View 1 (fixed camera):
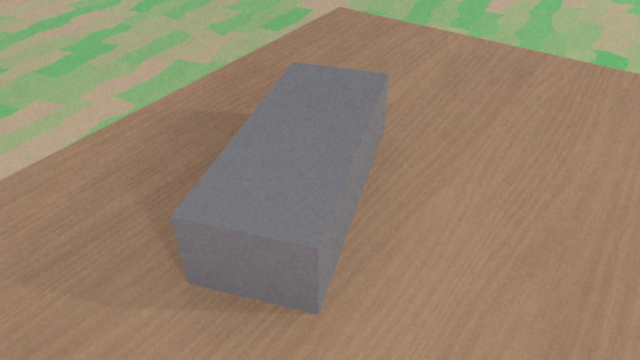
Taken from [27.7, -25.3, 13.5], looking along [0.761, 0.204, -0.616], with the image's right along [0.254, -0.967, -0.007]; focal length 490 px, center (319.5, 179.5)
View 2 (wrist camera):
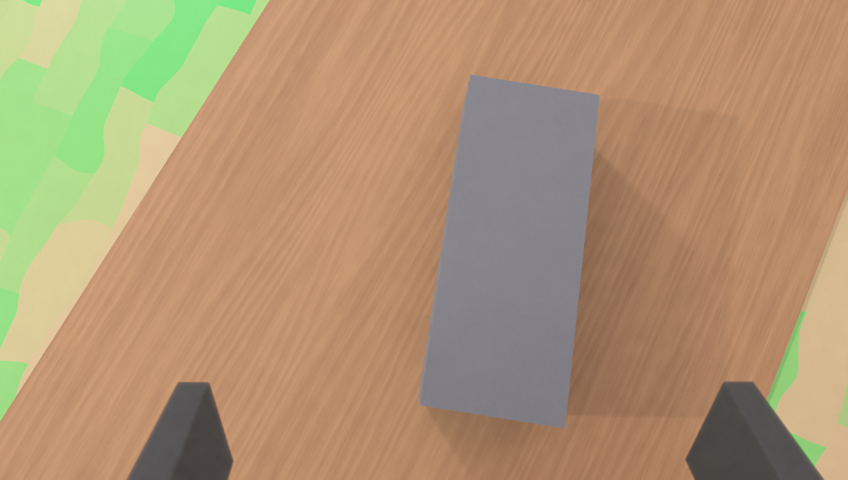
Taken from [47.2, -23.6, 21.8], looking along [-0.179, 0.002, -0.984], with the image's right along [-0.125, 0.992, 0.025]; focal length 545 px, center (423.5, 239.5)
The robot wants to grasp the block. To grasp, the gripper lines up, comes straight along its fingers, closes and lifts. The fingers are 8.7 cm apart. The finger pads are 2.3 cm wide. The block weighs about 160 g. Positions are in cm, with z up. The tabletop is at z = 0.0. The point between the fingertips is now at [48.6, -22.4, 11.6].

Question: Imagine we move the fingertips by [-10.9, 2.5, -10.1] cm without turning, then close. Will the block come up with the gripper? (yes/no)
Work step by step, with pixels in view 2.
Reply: Open fingertips: [422, 109] and [639, 111]
Their height above the table: 1.4 cm
Way in: clear.
The fingers overlap it by 3.6 cm from their tips.
Width at the pads: 5.4 cm
Once gripped, the pads press on it head-on.
Weight: about 160 g
Center of mass: [506, 248]
The pads can hold that.
Answer: yes

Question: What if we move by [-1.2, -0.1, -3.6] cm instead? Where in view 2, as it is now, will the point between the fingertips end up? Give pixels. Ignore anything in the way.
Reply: [454, 351]

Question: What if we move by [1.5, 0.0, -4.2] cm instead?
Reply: [441, 460]

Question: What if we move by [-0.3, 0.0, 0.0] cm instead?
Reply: [468, 406]
